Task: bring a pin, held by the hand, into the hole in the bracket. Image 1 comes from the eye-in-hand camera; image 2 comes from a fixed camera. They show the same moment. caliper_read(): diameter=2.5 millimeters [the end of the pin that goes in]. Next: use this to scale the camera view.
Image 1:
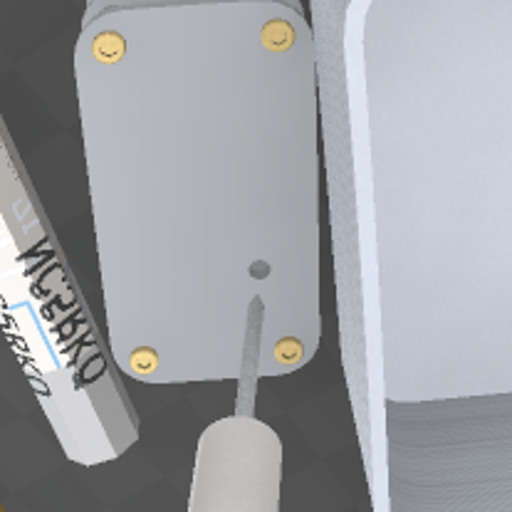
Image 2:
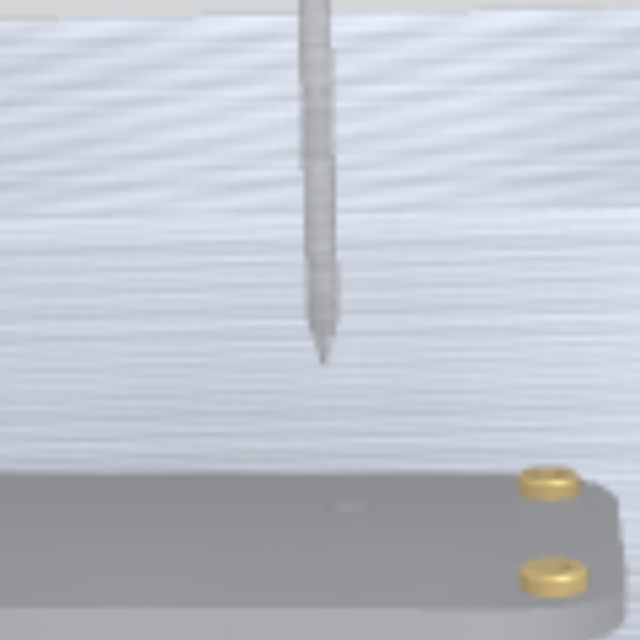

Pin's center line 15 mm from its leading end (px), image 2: [319, 179]
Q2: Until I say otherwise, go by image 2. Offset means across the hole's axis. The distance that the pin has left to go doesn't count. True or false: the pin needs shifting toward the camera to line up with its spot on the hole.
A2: False
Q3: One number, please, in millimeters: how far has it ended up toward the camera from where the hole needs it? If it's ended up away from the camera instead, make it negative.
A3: +0.9 mm
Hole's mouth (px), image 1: [259, 269]
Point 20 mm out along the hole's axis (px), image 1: [267, 331]
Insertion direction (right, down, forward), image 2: [0.02, 0.93, 0.36]
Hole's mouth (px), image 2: [350, 506]
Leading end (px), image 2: [324, 364]
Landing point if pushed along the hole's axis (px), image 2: [326, 510]
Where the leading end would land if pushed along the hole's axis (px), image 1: [252, 259]
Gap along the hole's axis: 0.0119 m
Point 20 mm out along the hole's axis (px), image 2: [348, 260]
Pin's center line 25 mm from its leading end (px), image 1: [247, 382]
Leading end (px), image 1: [257, 295]
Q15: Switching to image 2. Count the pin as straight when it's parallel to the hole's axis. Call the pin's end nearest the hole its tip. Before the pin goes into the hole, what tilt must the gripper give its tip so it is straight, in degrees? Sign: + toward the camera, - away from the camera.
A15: +7°
